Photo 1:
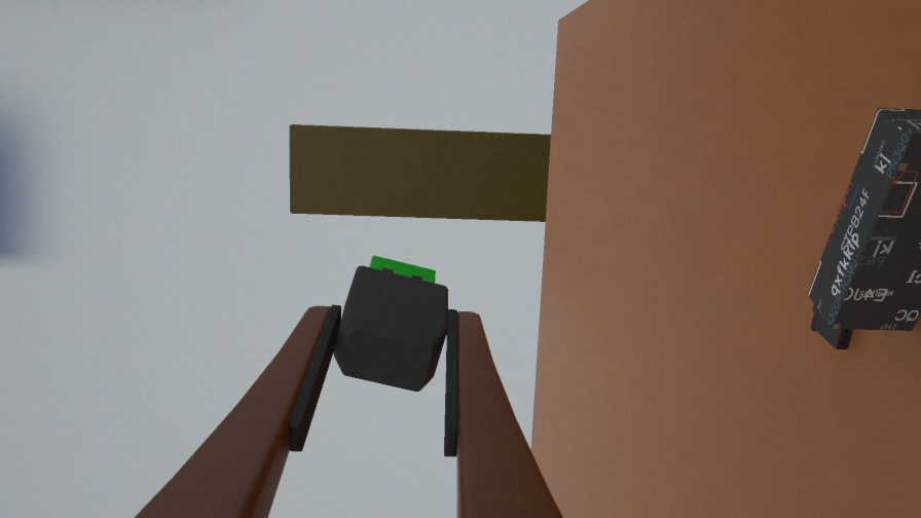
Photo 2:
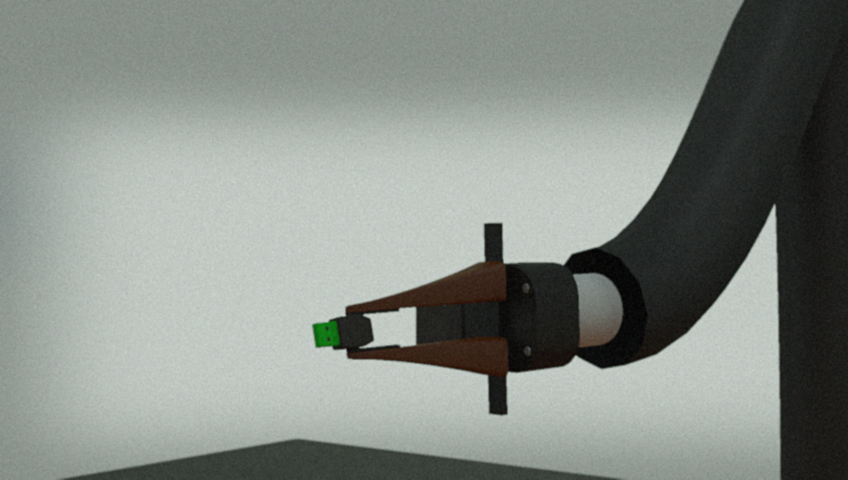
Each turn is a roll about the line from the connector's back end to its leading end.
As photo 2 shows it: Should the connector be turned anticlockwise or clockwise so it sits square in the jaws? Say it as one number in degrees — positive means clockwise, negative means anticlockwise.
13

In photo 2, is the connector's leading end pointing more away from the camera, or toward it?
Toward

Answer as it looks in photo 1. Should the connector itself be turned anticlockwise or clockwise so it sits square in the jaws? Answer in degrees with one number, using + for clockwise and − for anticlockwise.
-13
